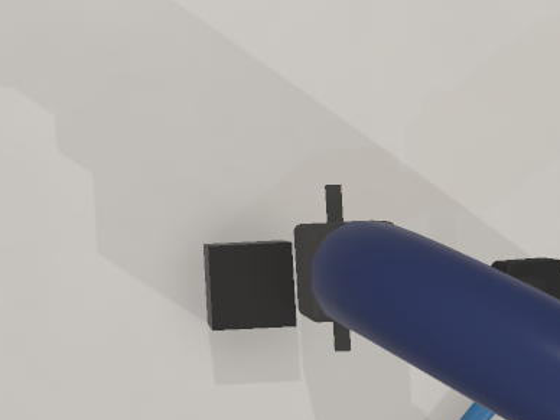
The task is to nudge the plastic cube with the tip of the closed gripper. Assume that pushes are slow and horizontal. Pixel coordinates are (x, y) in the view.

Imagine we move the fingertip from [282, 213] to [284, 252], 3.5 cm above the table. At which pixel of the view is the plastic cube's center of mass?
[248, 284]

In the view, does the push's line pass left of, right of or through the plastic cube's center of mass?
Right of it

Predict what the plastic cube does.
It slides, and turns clockwise by about 10° (seen from above).
